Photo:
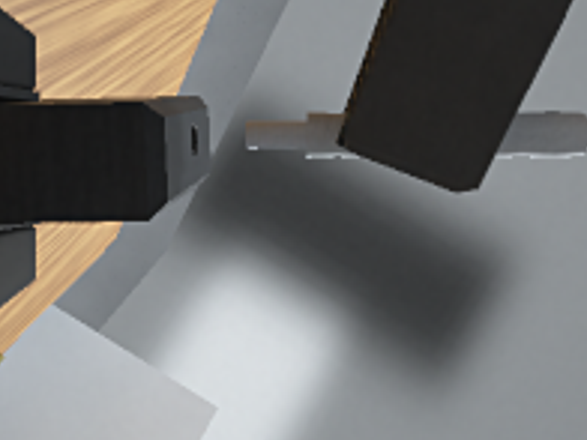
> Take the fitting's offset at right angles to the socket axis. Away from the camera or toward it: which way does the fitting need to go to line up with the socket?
away
